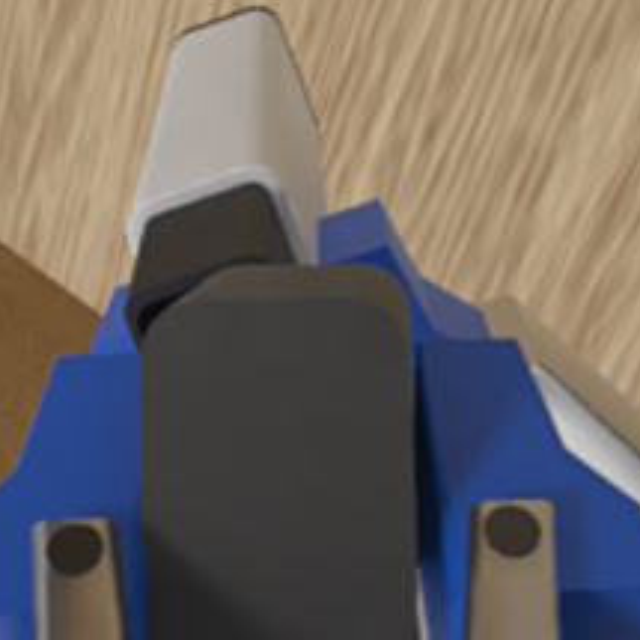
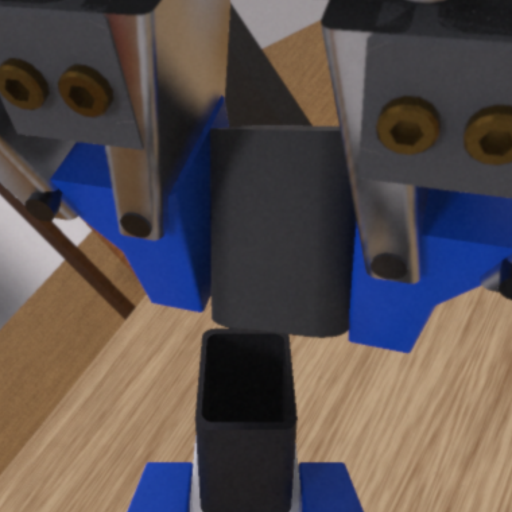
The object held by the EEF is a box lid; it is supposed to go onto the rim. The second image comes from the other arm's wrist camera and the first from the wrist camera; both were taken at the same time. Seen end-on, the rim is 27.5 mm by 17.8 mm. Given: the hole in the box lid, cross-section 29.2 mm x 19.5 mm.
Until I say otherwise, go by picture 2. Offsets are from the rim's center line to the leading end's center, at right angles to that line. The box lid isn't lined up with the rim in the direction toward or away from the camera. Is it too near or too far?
Too far

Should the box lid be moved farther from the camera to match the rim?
No

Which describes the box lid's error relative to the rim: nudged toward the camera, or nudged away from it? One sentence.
It's nudged away from the camera.

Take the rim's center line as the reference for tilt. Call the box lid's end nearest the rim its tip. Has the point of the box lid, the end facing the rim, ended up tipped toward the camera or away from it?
Toward the camera

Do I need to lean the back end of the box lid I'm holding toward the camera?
Yes.

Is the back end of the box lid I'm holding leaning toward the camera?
No.

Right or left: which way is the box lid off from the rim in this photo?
It's off to the right.

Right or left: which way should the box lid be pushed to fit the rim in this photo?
It should be pushed to the left.
